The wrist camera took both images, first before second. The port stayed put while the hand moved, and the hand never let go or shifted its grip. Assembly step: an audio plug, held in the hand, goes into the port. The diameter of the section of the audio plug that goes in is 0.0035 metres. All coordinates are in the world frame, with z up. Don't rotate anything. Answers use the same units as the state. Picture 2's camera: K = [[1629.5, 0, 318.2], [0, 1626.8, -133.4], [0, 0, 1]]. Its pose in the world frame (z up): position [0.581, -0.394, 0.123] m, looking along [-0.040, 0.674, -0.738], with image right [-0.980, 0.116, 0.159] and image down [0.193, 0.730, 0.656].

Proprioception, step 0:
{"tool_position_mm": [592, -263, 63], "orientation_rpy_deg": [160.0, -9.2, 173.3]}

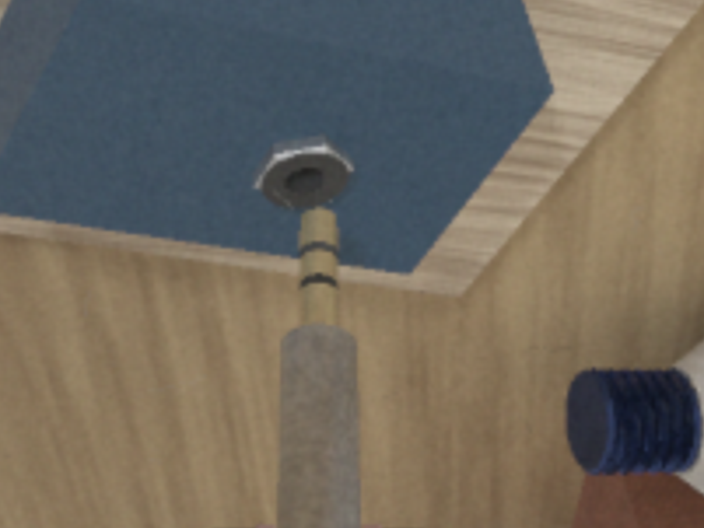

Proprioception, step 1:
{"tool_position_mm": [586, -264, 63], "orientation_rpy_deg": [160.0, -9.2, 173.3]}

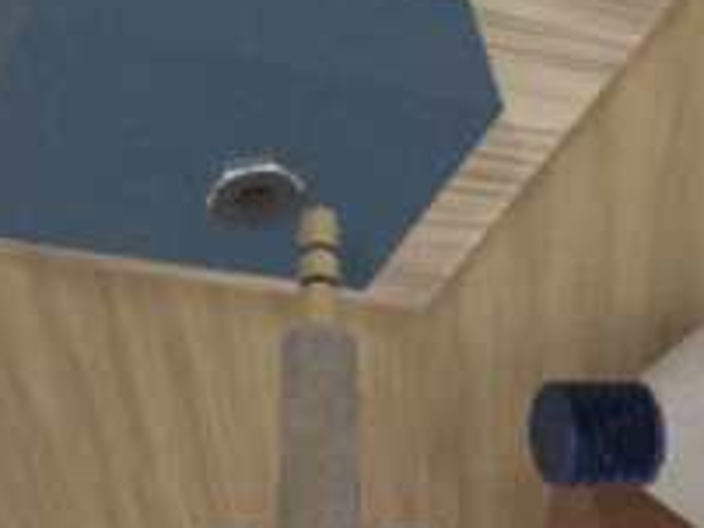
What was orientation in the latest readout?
[160.0, -9.2, 173.3]
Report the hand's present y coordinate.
-264
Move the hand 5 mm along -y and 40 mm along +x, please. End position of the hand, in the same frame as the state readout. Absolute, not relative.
[626, -269, 63]
